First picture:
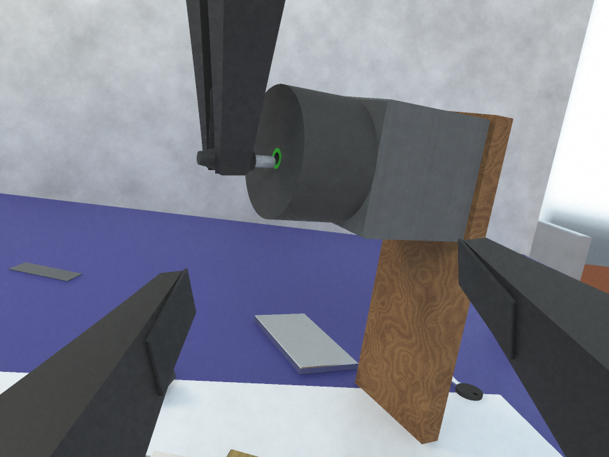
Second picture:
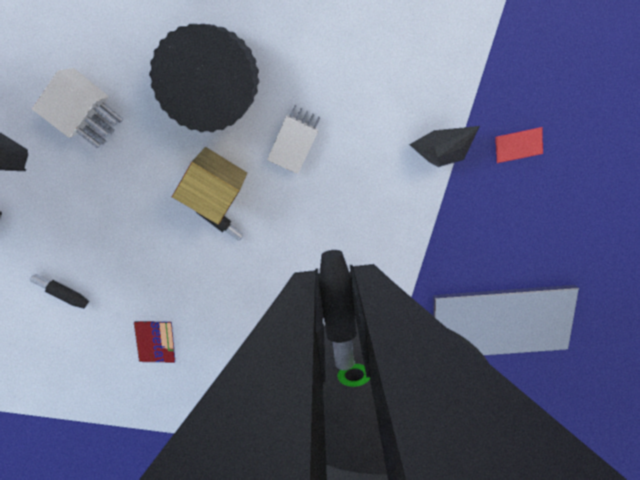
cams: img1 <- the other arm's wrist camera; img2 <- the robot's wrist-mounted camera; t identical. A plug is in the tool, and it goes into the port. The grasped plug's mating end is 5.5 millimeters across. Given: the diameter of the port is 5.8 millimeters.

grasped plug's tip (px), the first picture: (274, 162)
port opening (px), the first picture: (276, 158)
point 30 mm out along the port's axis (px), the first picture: (215, 151)
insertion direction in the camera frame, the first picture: [0.87, 0.04, 0.50]
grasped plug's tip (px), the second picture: (345, 366)
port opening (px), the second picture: (354, 374)
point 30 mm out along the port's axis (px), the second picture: (345, 284)
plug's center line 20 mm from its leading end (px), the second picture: (338, 306)
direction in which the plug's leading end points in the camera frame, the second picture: [0.12, 0.93, 0.36]
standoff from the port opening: 2 mm
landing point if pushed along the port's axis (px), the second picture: (345, 371)
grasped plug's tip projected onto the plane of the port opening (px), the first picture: (278, 162)

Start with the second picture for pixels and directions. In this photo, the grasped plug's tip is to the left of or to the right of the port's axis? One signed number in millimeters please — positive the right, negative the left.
-2

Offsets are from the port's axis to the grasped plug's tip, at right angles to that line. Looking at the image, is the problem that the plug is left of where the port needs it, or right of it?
It's left of it.

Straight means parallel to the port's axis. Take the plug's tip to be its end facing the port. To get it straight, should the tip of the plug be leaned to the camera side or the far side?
Lean it 3° to the far side.

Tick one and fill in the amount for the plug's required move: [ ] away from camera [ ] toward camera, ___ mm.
Toward camera, 2 mm

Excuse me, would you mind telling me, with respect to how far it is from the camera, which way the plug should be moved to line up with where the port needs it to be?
Nearer the camera

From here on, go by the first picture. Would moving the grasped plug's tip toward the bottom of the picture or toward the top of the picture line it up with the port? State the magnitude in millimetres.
2 mm up
